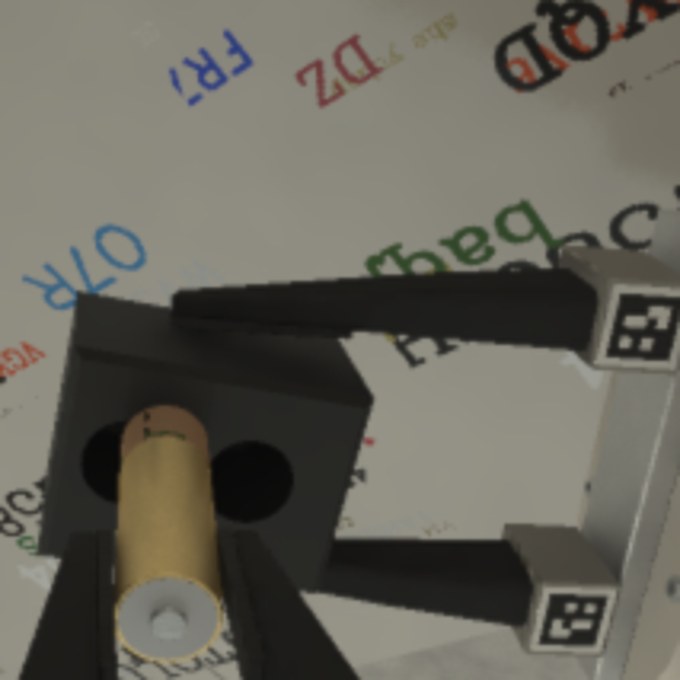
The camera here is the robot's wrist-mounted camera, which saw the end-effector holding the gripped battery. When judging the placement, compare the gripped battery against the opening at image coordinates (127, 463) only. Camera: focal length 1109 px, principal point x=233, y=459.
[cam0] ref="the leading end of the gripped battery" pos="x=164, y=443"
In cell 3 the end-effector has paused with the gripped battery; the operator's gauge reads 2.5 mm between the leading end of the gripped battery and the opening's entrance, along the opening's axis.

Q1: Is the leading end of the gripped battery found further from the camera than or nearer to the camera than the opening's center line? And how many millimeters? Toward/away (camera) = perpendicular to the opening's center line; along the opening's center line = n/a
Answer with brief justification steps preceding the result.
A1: Tip at x=164, y=443, opening at x=127, y=463
Gap along the axis ≈ 2.5 mm
Pushed straight in, it lands at x=164, y=437
Its miss has a component of 23.1 px nearer to the camera
Scale that way ≈ 5.34 px/mm
Offset = 23.1 / 5.34 = 4.3 mm
Final answer: nearer, 4.3 mm

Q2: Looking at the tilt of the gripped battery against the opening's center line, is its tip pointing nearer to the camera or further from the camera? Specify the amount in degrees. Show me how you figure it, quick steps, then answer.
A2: If it were straight, the gripped battery would be seen about 24° from end-on
It's seen about 27° from end-on
Its back end leans 27 - 24 = 3° further from the camera, so its tip points nearer to the camera
Final answer: nearer, 3°

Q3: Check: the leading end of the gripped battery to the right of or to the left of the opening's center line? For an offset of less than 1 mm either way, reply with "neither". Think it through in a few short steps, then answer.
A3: Tip at x=164, y=443, opening at x=127, y=463
Gap along the axis ≈ 2.5 mm
Pushed straight in, it lands at x=164, y=437
Its miss has a component of 38.7 px to the right
Scale that way ≈ 5.87 px/mm
Offset = 38.7 / 5.87 = 6.6 mm
Final answer: right

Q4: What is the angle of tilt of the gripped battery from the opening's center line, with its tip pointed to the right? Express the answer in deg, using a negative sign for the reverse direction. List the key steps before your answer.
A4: Tip at x=164, y=443
50 mm back along its center line: x=168, y=620
If it were straight, that would be at x=184, y=600
The difference has a component of 17.5 px to the left
At about 7.82 px/mm, that's 17.5 / 7.82 = 2.2 mm
Its back end leans asin(2.2 / 50) = 3° that way, so its tip points to the right
Final answer: 3

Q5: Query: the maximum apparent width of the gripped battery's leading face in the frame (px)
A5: 85 px

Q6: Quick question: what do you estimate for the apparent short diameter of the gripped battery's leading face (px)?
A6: 75 px

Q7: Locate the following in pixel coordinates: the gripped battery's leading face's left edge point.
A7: x=122, y=445

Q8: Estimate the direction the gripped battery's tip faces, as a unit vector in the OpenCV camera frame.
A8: [-0.06, -0.47, 0.88]

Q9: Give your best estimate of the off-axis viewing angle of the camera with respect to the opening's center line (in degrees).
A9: 25°
